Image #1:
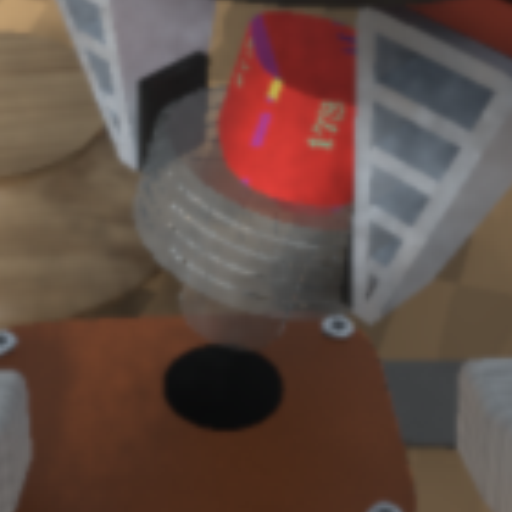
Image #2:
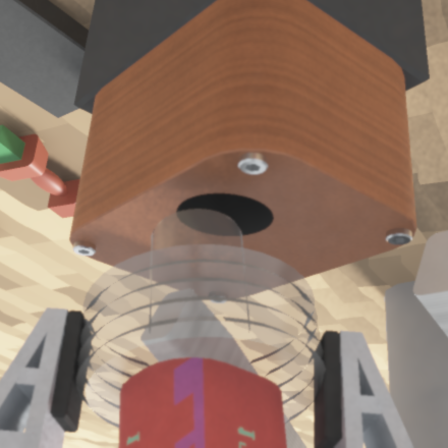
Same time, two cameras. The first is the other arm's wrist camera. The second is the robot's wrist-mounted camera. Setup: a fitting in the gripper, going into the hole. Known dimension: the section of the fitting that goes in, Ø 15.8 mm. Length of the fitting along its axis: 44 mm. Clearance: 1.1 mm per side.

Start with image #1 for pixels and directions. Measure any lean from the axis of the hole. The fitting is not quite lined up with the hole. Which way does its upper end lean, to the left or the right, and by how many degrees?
To the right, 13°
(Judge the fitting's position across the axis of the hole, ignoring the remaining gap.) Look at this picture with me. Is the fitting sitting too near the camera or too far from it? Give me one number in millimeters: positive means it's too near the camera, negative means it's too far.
-7.5 mm
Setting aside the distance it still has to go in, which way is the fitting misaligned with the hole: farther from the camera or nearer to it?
Farther
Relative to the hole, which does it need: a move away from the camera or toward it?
toward
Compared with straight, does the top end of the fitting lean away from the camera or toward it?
away
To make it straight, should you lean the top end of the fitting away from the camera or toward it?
toward
